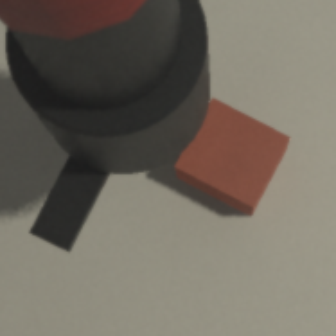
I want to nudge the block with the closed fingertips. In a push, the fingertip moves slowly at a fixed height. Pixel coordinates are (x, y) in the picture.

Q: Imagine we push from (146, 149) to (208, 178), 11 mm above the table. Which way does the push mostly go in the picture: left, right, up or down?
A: right

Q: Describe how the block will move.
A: It slides, and turns counterclockwise by about 25° (seen from above).
